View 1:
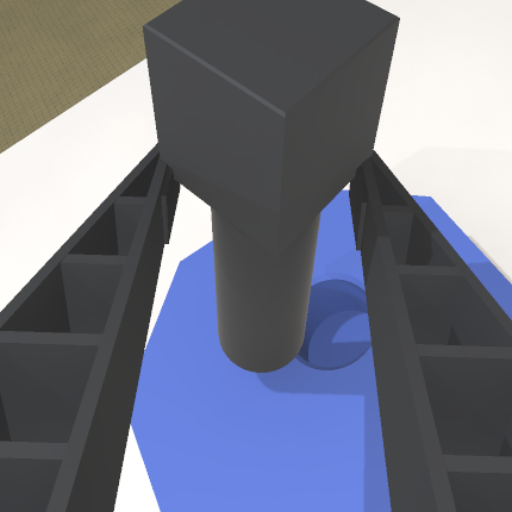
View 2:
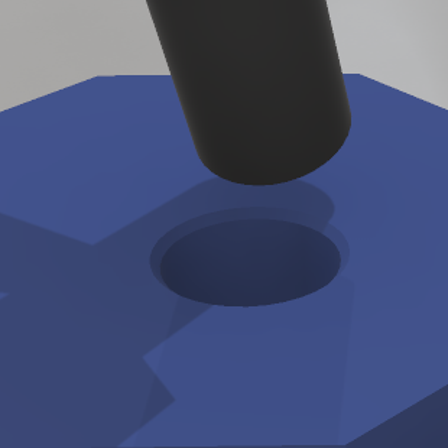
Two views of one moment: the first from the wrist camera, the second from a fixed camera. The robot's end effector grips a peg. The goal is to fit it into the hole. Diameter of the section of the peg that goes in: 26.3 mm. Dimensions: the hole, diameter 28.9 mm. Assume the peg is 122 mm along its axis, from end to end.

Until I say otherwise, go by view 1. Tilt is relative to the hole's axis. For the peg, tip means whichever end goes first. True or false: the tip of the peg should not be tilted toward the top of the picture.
False
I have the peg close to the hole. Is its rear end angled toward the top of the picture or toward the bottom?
Top
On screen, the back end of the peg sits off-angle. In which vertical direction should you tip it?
Down
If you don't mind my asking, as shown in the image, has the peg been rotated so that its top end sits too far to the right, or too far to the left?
Its top end sits 20° too far to the right.
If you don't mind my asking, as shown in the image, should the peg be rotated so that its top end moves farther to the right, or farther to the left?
Its top end should move 20° farther to the left.
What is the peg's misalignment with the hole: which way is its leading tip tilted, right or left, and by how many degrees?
Left, 20 degrees
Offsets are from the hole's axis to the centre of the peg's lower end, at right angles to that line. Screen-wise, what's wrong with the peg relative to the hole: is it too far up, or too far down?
It's too far down on the screen.
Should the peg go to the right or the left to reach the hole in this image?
The right
